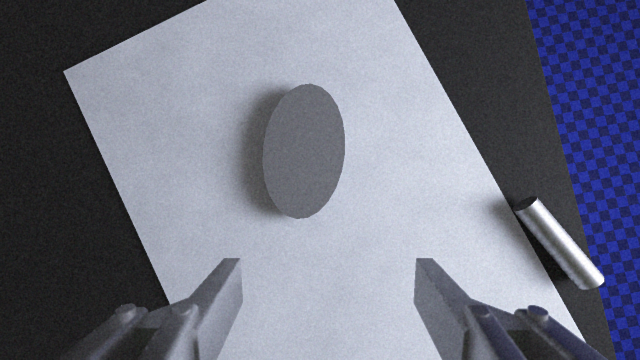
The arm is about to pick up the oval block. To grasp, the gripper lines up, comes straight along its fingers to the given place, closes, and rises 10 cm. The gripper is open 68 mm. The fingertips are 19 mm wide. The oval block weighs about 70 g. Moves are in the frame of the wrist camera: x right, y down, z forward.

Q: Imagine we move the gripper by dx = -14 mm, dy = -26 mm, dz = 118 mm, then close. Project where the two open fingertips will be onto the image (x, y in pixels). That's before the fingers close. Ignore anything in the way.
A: (263, 197) and (349, 196)

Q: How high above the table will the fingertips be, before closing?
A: 10 mm

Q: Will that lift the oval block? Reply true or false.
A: true

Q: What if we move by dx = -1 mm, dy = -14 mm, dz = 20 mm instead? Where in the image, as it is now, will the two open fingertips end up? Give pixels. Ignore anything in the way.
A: (251, 235) and (399, 235)

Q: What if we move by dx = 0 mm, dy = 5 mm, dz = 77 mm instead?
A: (272, 249) and (377, 249)
